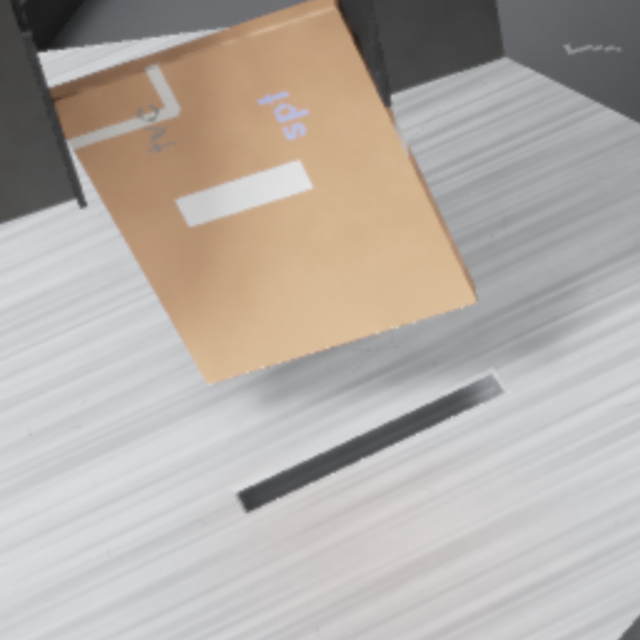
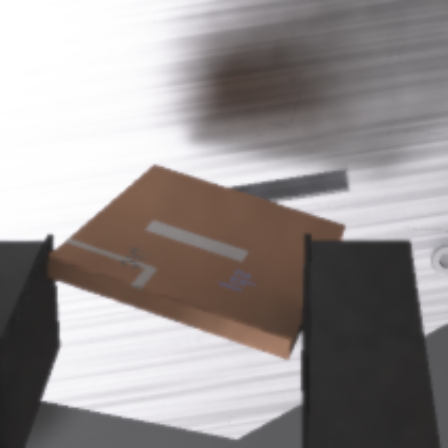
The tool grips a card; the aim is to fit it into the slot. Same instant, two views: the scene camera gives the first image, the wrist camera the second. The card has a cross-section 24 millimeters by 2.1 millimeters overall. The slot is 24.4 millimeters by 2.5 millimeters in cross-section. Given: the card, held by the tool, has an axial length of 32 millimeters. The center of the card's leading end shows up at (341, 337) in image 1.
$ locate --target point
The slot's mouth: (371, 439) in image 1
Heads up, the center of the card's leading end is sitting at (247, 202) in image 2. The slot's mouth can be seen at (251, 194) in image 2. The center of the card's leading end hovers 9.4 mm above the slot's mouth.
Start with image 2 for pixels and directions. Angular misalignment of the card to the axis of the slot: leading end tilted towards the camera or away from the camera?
away
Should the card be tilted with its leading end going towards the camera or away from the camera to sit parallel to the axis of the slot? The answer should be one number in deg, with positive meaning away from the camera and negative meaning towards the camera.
-9
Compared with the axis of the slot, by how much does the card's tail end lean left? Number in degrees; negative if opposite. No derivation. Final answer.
+12
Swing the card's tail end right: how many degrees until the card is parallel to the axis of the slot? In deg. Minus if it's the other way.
+12
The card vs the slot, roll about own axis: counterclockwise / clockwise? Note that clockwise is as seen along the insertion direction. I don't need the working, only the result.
clockwise
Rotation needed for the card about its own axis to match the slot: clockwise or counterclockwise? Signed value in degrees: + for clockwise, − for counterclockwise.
-23
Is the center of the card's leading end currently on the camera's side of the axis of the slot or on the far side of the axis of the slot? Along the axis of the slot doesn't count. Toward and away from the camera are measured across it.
camera's side
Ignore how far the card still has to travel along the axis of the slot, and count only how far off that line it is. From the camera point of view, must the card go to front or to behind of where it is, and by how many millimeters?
To behind, 3.8 mm
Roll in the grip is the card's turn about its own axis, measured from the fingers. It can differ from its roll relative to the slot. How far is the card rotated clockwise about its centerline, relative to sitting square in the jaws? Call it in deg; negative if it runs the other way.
+15
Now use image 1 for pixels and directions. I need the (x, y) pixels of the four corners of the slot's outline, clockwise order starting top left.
(235, 490), (491, 371), (504, 390), (247, 510)
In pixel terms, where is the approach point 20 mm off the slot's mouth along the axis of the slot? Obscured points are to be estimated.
(340, 281)
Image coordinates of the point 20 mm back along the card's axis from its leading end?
(249, 161)
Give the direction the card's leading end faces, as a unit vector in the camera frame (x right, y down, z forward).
[0.35, 0.75, 0.56]
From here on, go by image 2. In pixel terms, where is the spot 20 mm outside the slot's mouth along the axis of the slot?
(246, 279)
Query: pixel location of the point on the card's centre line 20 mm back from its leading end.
(201, 261)
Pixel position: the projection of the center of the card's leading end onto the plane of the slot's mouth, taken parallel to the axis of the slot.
(249, 167)
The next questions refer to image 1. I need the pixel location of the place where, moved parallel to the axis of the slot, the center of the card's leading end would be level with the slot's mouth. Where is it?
(355, 408)
